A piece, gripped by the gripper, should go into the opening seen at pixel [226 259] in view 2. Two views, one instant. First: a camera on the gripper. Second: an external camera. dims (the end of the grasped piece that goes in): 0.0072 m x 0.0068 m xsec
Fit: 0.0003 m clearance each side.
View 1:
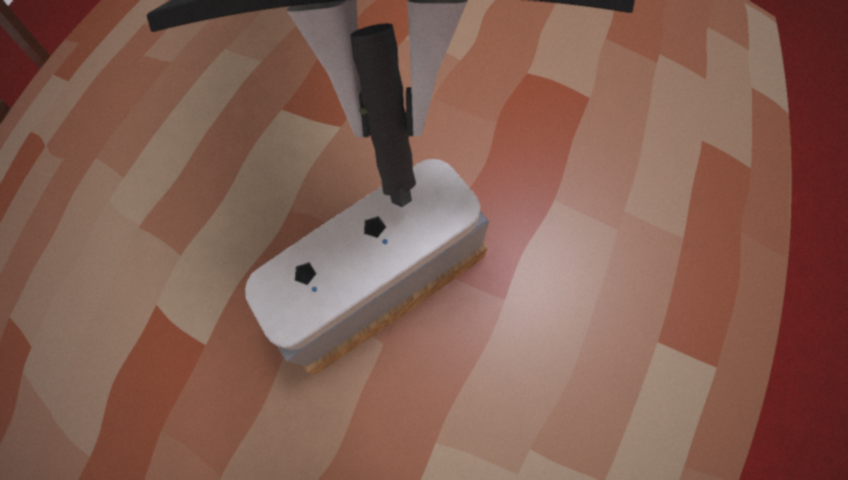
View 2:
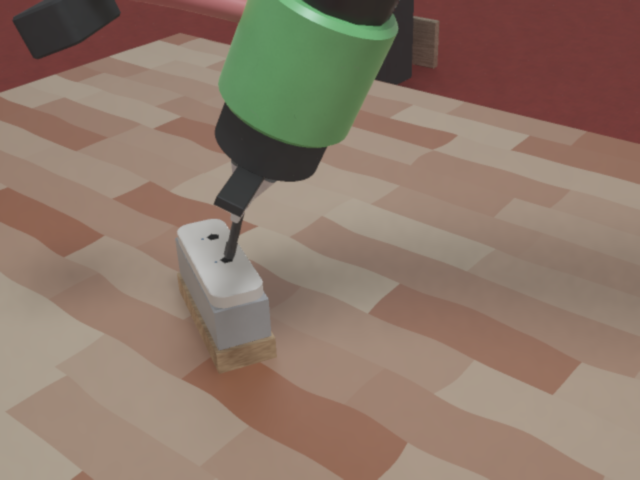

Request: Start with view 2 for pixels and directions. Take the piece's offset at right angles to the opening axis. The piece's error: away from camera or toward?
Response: Toward the camera.

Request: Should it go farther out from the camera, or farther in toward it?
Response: Farther out from the camera, 12.3 mm.

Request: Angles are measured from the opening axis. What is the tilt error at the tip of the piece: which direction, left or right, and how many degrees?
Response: Left, 16°

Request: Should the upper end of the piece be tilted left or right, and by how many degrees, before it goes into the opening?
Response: Left, 16 degrees

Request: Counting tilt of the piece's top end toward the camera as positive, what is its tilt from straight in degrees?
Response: 3°

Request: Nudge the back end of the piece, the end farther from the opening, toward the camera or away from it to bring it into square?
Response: Away from it

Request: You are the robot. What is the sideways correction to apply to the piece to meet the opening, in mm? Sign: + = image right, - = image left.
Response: -1.7 mm

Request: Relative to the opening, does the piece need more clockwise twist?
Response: No.

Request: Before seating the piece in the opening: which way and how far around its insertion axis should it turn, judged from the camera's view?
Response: counterclockwise 13°

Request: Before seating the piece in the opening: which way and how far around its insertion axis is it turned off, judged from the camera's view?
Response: clockwise 13°
